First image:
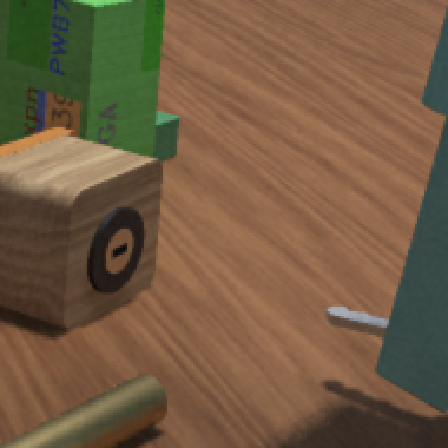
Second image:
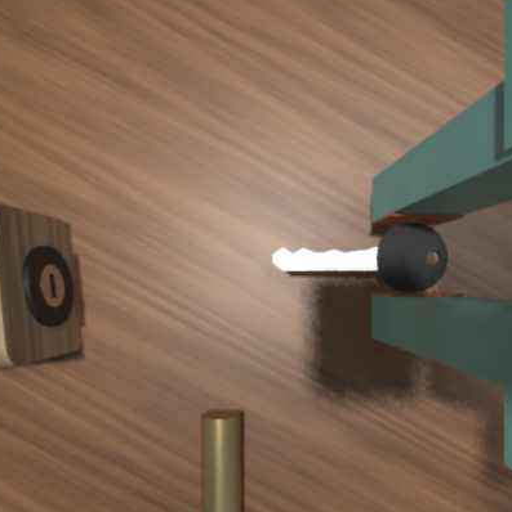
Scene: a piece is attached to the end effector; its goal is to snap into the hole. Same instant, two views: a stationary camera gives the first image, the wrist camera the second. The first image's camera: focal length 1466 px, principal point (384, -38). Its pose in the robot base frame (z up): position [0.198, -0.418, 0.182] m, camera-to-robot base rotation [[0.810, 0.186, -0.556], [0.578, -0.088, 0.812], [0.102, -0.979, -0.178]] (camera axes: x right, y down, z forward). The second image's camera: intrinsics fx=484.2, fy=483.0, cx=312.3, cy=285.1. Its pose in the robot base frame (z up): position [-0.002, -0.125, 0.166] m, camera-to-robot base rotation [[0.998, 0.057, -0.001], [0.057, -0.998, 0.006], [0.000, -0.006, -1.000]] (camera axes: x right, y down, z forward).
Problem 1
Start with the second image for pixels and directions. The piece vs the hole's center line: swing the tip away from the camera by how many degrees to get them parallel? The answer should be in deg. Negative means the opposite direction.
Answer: -6.3

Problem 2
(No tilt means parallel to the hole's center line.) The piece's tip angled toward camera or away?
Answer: away

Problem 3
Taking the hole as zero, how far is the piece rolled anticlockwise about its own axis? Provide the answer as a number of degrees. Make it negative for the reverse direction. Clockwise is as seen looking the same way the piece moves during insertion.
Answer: 0.0

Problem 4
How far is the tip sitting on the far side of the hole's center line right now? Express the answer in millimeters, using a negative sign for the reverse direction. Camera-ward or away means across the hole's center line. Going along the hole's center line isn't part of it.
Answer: -0.1

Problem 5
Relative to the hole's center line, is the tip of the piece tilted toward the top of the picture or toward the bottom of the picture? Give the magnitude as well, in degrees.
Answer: 5.9° up

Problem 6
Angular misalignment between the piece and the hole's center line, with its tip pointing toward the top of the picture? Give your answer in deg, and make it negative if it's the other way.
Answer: 5.9
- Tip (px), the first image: (329, 313)
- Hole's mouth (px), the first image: (119, 251)
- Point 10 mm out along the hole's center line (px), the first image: (148, 259)
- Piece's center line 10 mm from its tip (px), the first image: (360, 321)
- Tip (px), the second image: (274, 258)
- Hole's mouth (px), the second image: (52, 285)
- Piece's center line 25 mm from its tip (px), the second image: (356, 258)
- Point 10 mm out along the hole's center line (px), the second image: (85, 282)
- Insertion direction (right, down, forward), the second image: [-0.99, 0.11, 0.00]
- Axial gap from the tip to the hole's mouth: 67.7 mm
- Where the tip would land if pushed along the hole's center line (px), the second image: (52, 283)
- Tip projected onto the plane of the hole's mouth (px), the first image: (120, 249)
